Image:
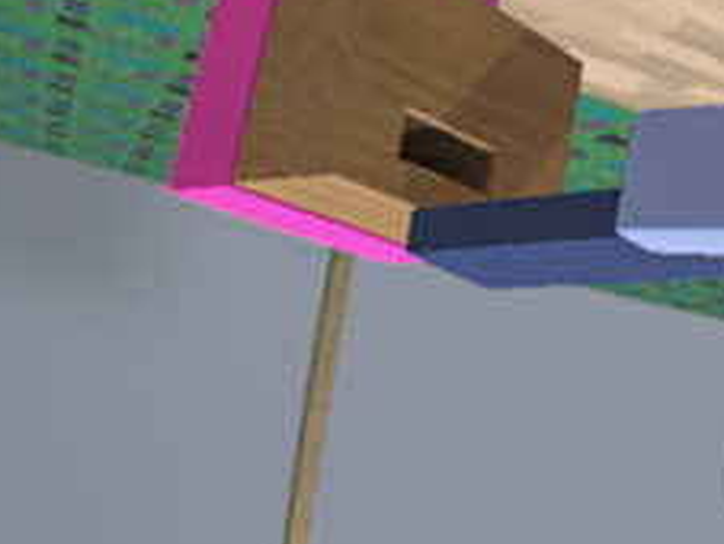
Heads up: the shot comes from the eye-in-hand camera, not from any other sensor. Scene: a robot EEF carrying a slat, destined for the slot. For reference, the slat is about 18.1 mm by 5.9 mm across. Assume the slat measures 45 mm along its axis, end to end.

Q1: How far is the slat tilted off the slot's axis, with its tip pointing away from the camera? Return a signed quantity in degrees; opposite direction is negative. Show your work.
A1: If it were straight, the slat would be seen about 46° from end-on
It's seen about 51° from end-on
Its tail end leans 51 - 46 = 5° farther from the camera, so its tip points closer to the camera
Answer: -5
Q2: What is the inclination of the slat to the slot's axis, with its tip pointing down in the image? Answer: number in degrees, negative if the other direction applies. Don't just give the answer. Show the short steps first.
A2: Tip at (449, 251)
20 mm back along its center line: (576, 241)
If it were straight, that would be at (567, 252)
The difference has a component of 9.4 px up in the image
At about 8.13 px/mm, that's 9.4 / 8.13 = 1.2 mm
Its tail end leans asin(1.2 / 20) = 3° that way, so its tip points down in the image
Answer: 3
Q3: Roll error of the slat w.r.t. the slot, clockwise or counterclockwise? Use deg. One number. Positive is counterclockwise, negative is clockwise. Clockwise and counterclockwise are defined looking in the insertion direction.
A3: -3
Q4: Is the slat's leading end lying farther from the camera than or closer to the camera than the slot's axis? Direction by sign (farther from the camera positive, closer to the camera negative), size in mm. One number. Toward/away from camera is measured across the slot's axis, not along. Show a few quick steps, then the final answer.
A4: Tip at (449, 251), slot at (449, 154)
Gap along the axis ≈ 8.4 mm
Pushed straight in, it lands at (407, 251)
Its miss has a component of 45.8 px closer to the camera
Scale that way ≈ 4.98 px/mm
Offset = 45.8 / 4.98 = 9.2 mm
Answer: -9.2
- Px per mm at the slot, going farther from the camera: 4.8
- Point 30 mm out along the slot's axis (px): (617, 142)
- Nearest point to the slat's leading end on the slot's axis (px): (492, 151)
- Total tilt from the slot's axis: 7°
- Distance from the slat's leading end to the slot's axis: 16.3 mm
